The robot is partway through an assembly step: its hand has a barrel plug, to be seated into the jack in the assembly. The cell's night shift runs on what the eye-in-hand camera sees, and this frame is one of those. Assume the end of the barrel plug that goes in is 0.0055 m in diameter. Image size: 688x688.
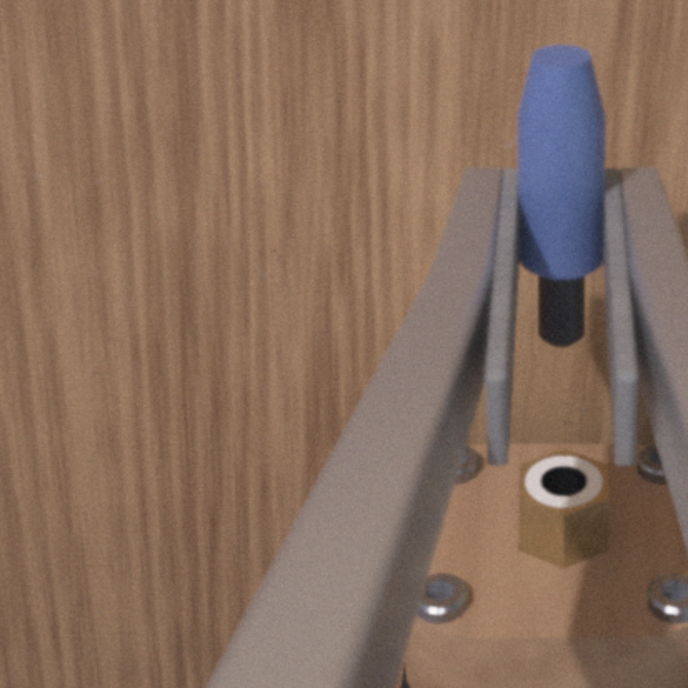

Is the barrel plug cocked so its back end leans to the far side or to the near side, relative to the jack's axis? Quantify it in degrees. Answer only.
0 degrees
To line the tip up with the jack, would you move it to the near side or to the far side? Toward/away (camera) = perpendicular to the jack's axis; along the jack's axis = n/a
far side
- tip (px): (561, 338)
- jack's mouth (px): (563, 481)
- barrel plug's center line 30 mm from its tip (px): (561, 106)
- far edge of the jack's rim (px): (563, 465)
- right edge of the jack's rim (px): (587, 481)
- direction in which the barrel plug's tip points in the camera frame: [0.00, 0.92, 0.40]
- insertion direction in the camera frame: [0.00, 0.92, 0.40]
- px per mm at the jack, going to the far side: 5.2
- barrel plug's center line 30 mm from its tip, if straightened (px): (561, 106)
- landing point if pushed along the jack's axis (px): (561, 493)
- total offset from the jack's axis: 2 mm
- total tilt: 0 degrees
